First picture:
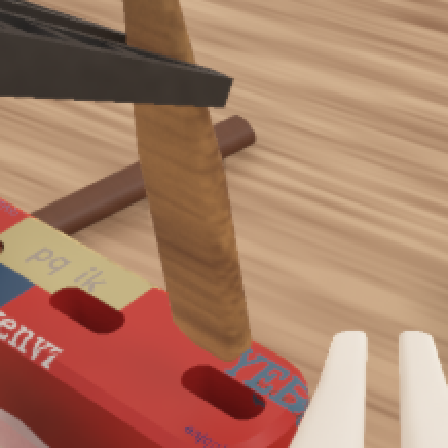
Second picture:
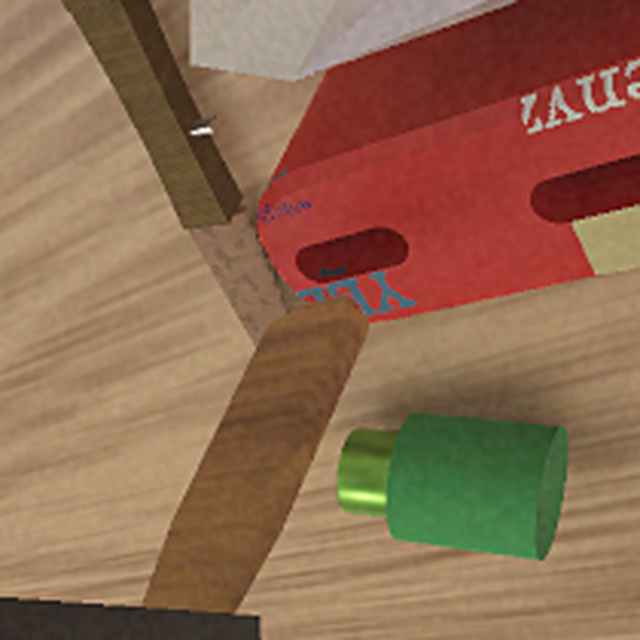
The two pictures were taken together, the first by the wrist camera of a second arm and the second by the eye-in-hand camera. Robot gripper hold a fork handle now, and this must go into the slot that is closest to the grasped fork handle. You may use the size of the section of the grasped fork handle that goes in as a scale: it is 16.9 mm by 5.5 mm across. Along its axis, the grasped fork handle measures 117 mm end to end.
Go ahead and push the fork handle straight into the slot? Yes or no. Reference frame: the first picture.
Yes. It's lined up and straight, so slide it straight in.
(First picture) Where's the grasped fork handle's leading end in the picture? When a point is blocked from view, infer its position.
[215, 347]
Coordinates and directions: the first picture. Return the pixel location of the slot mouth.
[222, 391]
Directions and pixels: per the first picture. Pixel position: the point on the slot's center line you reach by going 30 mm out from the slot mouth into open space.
[199, 261]
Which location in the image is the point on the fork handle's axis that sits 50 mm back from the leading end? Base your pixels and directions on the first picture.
[169, 102]
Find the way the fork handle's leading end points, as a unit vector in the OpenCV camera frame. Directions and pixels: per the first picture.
[0.04, 0.77, 0.63]
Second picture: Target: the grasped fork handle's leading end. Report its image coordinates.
[325, 310]
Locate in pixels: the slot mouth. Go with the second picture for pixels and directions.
[350, 256]
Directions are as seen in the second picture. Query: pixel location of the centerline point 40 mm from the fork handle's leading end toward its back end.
[222, 532]
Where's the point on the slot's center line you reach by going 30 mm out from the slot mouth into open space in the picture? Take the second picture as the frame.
[280, 410]
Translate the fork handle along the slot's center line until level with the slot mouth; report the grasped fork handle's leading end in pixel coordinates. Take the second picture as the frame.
[349, 256]
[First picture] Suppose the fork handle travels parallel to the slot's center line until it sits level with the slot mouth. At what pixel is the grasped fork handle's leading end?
[223, 392]
